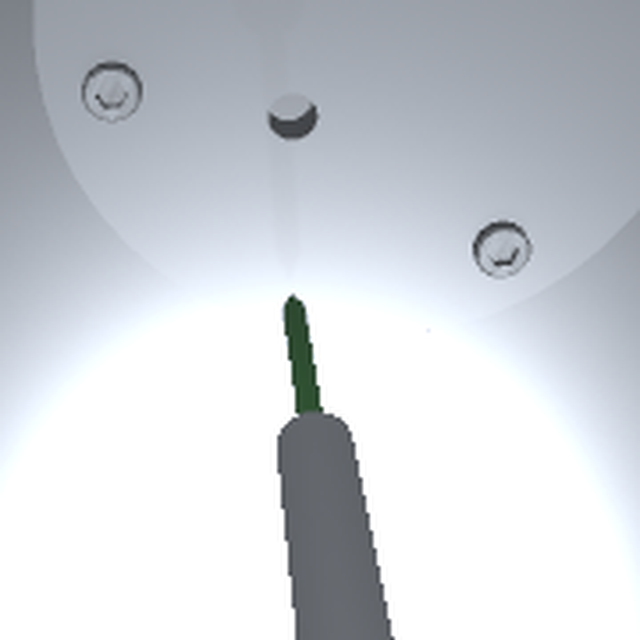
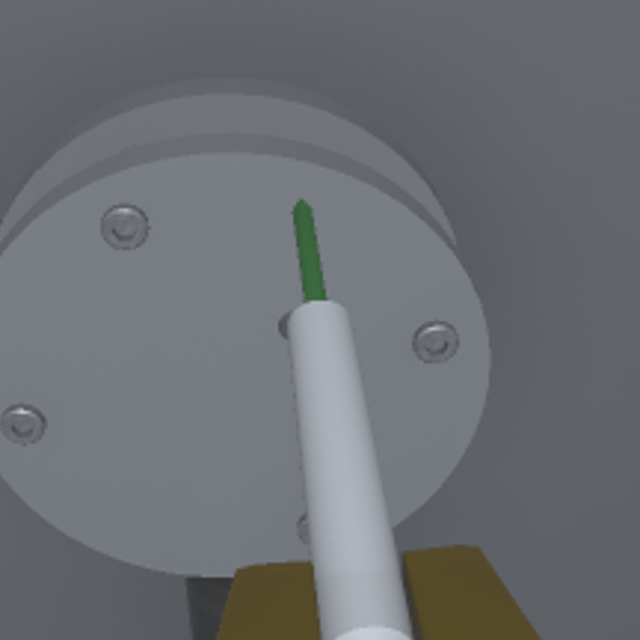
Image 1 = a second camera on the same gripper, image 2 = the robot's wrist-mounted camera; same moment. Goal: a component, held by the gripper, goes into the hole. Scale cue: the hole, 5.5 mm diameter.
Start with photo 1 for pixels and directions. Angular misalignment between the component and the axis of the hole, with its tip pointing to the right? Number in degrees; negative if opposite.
0

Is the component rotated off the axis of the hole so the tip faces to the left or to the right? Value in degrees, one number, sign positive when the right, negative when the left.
0

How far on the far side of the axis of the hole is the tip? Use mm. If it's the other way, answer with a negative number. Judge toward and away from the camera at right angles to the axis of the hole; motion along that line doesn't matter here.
21

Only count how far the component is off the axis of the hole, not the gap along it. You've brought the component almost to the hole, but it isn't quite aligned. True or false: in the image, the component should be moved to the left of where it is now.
False

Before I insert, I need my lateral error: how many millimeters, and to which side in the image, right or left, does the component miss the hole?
4 mm, left
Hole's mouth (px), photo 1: (292, 116)
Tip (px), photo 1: (291, 295)
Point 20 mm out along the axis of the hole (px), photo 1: (305, 177)
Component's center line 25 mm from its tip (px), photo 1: (307, 396)
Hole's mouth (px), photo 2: (297, 326)
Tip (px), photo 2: (300, 199)
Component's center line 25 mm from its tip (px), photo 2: (313, 286)
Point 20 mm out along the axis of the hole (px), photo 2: (306, 401)
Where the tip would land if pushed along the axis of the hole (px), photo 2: (299, 194)
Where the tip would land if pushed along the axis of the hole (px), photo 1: (290, 290)

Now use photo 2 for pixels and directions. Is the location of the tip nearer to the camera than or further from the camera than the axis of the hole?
Nearer

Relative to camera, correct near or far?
Far
